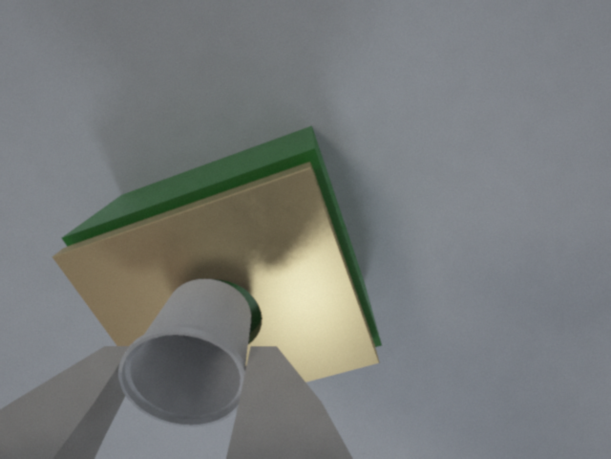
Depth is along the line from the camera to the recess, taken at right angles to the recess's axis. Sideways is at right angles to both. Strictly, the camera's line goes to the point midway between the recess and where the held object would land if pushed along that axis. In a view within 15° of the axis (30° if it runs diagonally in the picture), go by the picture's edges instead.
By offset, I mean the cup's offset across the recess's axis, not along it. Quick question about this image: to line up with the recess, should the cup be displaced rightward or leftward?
It should be displaced rightward.
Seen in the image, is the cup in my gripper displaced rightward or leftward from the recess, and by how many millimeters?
Leftward, 3 mm
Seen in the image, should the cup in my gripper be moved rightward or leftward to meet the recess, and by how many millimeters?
Rightward, 3 mm
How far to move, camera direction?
7 mm away from the camera.
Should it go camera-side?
No.
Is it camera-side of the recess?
Yes.
